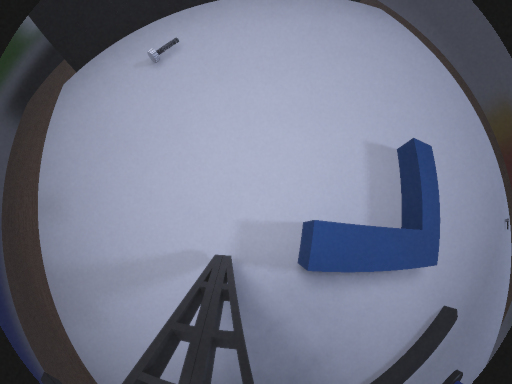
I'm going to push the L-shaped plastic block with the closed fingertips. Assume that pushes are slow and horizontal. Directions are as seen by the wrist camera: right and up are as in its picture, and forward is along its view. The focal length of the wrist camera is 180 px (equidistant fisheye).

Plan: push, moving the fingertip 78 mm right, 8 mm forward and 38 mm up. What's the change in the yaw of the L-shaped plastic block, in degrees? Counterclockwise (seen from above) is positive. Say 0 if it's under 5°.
-9
